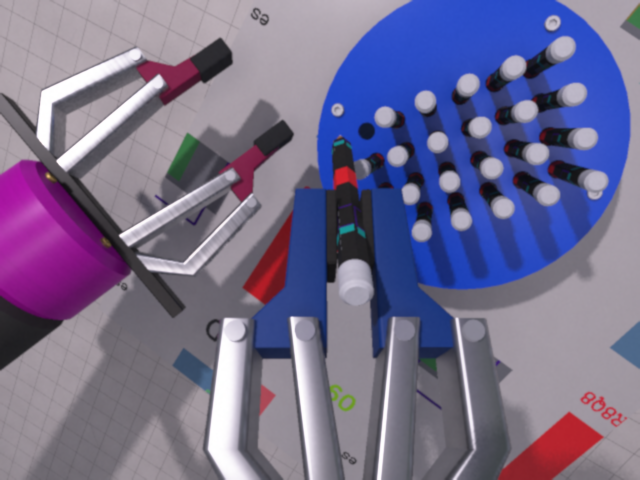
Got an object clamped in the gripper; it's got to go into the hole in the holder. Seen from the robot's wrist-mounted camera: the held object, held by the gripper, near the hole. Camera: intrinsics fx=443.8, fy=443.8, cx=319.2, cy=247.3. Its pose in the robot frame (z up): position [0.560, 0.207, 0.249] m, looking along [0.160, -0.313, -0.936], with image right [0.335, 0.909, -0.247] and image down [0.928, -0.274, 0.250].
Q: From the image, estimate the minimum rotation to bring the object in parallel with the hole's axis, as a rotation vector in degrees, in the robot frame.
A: [6, -24, 0]
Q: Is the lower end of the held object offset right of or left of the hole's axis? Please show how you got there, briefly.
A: Leading end at (340, 136), hole at (366, 131)
Gap along the axis ≈ 51.3 mm
Pushed straight in, it lands at (362, 134)
Its miss has a component of 4.0 px left
Scale that way ≈ 2.12 px/mm
Offset = 4.0 / 2.12 = 1.9 mm
Final answer: Left
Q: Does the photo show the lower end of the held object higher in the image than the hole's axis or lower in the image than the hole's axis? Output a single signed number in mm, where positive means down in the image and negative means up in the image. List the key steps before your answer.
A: Leading end at (340, 136), hole at (366, 131)
Gap along the axis ≈ 51.3 mm
Pushed straight in, it lands at (362, 134)
Its miss has a component of 3.4 px down in the image
Scale that way ≈ 2.21 px/mm
Offset = 3.4 / 2.21 = 1.5 mm
Final answer: +1.5
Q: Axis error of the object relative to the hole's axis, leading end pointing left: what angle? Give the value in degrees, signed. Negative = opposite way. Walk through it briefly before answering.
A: Leading end at (340, 136)
50 mm back along its center line: (347, 205)
If it were straight, that would be at (300, 139)
The difference has a component of 43.1 px right
At about 3.71 px/mm, that's 43.1 / 3.71 = 11.6 mm
Its tail end leans asin(11.6 / 50) = 13° that way, so its leading end points left
Final answer: +13
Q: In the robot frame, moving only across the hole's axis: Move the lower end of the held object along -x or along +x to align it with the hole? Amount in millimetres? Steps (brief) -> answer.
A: Move right ≈ 1.9 mm, along [0.35, 0.94, 0.00]
Move down in the image ≈ -1.5 mm, along [0.94, -0.35, 0.00]
x: 1.9 × 0.35 + -1.5 × 0.94 = -0.7 mm
Final answer: -x, 0.7 mm
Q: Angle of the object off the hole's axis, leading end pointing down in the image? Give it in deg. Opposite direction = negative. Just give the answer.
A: -20
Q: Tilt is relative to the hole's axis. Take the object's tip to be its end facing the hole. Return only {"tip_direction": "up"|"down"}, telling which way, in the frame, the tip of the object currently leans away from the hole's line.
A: {"tip_direction": "up"}
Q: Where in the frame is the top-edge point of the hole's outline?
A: (366, 122)
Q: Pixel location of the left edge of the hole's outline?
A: (358, 131)
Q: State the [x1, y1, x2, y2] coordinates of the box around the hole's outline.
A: [358, 122, 375, 140]
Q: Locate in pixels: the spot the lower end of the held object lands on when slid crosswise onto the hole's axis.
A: (345, 131)
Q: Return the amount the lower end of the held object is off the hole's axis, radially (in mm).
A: 2.4 mm
